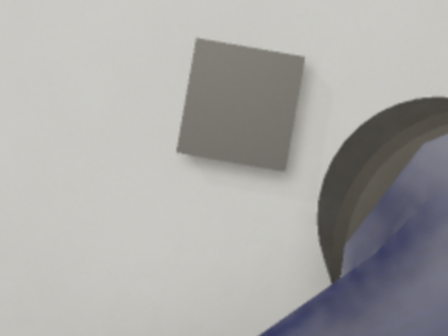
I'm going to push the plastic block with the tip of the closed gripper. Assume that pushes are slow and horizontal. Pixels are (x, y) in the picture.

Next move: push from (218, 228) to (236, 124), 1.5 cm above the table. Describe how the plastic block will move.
It slides along with almost no turn.
